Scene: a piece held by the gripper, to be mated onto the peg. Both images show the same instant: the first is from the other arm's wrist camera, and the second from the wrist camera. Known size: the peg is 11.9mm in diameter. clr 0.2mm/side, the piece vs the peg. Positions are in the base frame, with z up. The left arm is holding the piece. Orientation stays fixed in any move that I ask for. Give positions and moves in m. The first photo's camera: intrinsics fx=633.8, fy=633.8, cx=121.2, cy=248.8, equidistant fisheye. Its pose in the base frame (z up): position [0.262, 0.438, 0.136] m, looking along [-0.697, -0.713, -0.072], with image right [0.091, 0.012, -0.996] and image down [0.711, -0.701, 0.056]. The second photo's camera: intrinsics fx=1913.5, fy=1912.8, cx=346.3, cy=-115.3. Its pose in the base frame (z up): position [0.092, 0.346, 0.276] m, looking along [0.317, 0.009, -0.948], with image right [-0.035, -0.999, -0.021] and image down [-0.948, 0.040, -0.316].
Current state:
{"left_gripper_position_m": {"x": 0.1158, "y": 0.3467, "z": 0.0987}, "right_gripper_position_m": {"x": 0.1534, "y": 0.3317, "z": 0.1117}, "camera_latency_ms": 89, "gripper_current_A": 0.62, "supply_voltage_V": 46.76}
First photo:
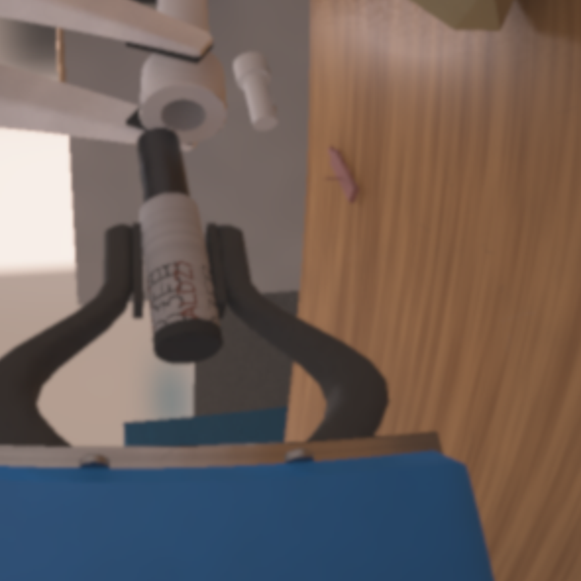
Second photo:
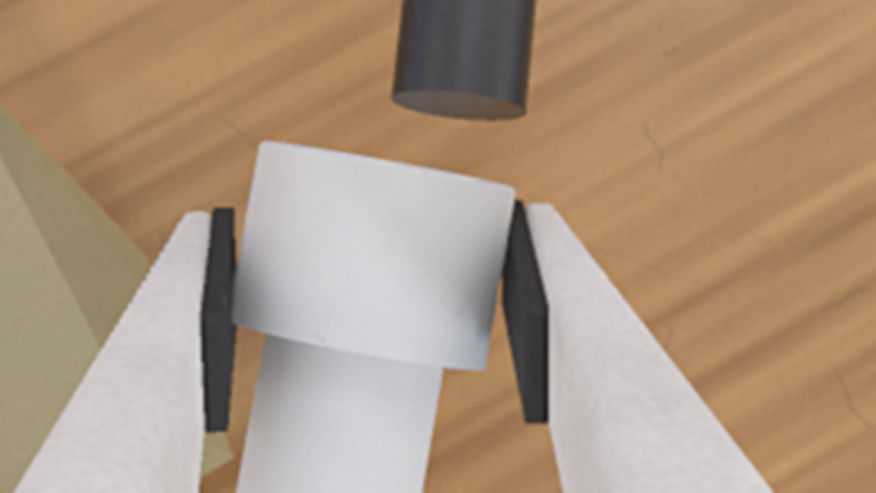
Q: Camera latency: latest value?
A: 89 ms
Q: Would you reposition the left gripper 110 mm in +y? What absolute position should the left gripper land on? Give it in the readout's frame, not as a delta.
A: {"x": 0.1158, "y": 0.4567, "z": 0.0987}
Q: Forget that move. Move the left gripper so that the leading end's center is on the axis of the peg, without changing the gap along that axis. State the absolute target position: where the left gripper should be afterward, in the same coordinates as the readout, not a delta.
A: {"x": 0.1148, "y": 0.3411, "z": 0.1056}
